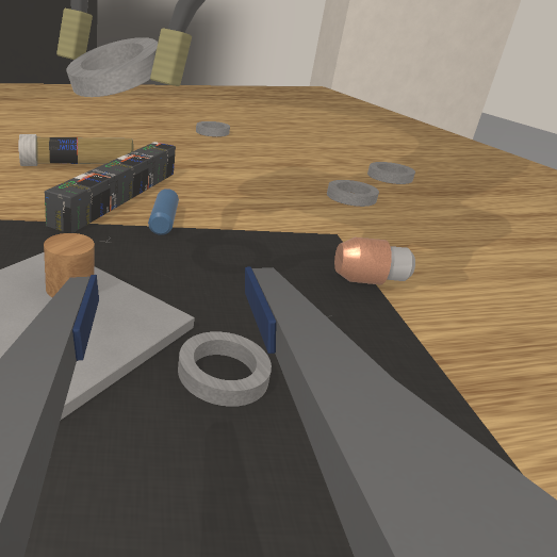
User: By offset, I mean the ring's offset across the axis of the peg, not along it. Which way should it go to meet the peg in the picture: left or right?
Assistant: Left
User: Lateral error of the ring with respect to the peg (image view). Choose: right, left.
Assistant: Right
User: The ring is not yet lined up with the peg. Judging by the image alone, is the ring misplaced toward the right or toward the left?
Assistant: Toward the right
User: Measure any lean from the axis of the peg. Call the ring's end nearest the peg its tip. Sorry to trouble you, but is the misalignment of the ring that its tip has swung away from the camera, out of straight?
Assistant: Yes
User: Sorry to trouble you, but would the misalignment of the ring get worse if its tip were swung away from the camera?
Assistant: Yes
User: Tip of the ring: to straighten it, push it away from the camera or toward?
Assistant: Toward
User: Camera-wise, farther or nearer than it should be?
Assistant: Nearer
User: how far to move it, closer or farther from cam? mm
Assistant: farther, 6 mm
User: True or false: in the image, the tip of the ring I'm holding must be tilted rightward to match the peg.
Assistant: False
